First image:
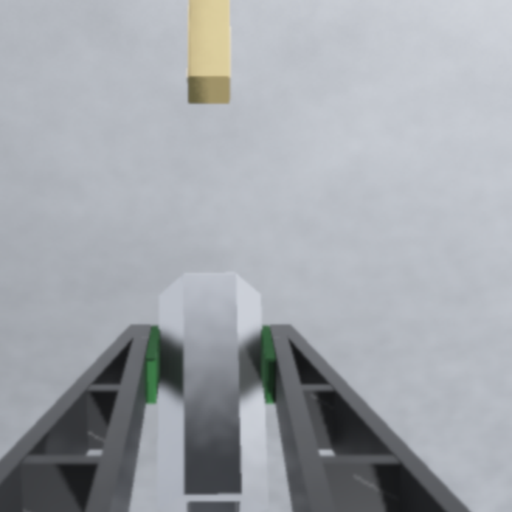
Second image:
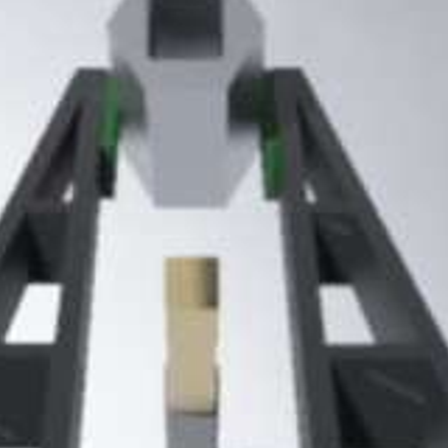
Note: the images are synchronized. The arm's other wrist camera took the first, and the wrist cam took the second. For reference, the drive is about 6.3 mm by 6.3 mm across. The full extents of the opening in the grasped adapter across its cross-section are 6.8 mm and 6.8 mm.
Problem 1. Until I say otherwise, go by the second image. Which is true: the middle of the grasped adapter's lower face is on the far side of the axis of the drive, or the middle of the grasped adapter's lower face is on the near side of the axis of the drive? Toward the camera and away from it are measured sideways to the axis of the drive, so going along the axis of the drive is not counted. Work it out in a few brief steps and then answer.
The second image: leading end at [190, 151], drive at [191, 282]
The first image: leading end at [209, 293], drive at [208, 90]
Let g be the gap along the axis, d the offset away from the second image's camera, and s the offset to the right in the second image
s ≈ -0.1 mm
In the second image it looks 13.0 mm out along the axis: 0.28 g + 0.96 d = 13.0
In the first image it looks 27.5 mm out along the axis: 0.77 g + 0.64 d = 27.5
Solving: g = 32.3 mm, d = 4.1 mm
=> Far side
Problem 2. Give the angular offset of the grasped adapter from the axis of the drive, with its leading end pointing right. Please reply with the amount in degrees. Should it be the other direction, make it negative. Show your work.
Leading end at [190, 151]
30 mm back along its center line: [185, 28]
If it were straight, that would be at [190, 35]
The difference has a component of 4.8 px left
At about 11.32 px/mm, that's 4.8 / 11.32 = 0.4 mm
Its tail end leans asin(0.4 / 30) = 1° that way, so its leading end points right
=> 1
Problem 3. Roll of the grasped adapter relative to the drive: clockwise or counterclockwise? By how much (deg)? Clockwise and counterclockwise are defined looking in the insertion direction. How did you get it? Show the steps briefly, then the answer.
Across its leading end, its midline runs from [125, 151] to [255, 151]
Matched to the drive, that would run from [125, 151] to [255, 151]
So it's rolled about 0°
=> 0°
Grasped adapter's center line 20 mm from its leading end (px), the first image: [211, 428]
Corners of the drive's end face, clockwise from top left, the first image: [187, 76], [230, 76], [229, 104], [187, 104]
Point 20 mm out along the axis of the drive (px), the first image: [208, 203]
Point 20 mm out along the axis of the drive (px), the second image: [191, 229]
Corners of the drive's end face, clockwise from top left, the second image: [164, 255], [219, 255], [219, 310], [164, 309]
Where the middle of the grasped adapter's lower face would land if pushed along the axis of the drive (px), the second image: [190, 245]
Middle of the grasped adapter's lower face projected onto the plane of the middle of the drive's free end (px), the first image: [209, 109]
